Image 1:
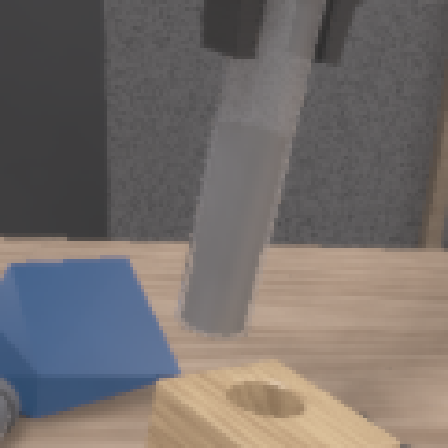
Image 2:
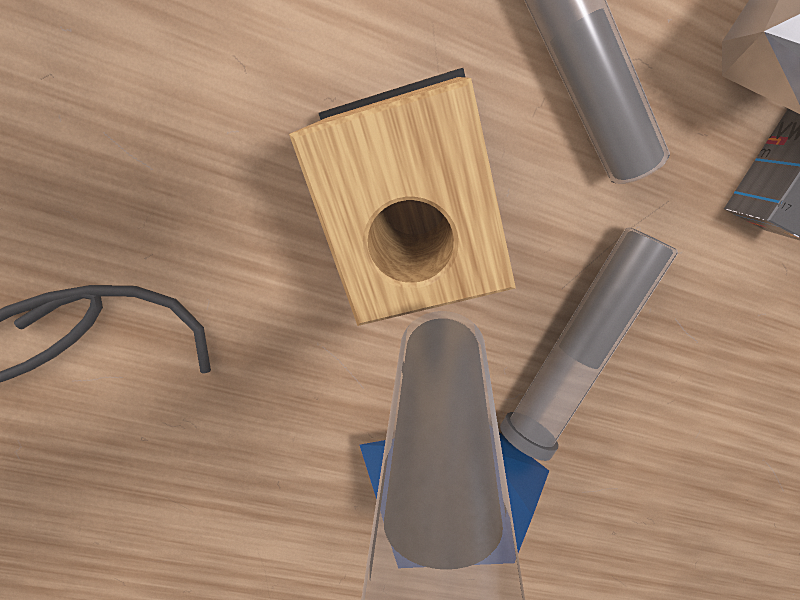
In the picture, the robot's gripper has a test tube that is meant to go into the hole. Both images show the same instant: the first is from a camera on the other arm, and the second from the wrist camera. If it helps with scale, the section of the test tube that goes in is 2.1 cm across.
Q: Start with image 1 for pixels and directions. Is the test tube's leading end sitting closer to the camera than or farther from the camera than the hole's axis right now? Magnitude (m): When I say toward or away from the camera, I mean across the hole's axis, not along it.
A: farther, 0.0169 m
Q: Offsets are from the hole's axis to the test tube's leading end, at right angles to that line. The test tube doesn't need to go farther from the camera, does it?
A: No, it doesn't.
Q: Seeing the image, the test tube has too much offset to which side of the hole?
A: The left
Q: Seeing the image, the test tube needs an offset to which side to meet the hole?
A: The right
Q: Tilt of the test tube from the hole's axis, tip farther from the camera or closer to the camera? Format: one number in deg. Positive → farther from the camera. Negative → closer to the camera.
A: -1
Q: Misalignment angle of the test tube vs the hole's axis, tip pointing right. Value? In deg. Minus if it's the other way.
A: -1
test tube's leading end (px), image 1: x=211, y=326
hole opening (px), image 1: x=265, y=396
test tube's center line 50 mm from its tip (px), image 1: x=249, y=150
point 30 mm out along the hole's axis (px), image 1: x=288, y=294
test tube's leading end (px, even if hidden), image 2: x=442, y=347
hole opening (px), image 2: x=410, y=244
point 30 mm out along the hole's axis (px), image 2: x=406, y=291
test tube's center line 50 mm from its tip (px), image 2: x=442, y=503
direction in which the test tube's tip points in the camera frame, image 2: [0.08, -0.41, 0.91]
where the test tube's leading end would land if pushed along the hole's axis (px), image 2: x=441, y=328
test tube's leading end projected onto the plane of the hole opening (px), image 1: x=205, y=358
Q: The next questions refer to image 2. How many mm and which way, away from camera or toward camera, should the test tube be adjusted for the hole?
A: 23.8 mm toward the camera.
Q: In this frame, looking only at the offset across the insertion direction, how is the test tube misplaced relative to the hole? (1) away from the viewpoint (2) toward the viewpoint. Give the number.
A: 1
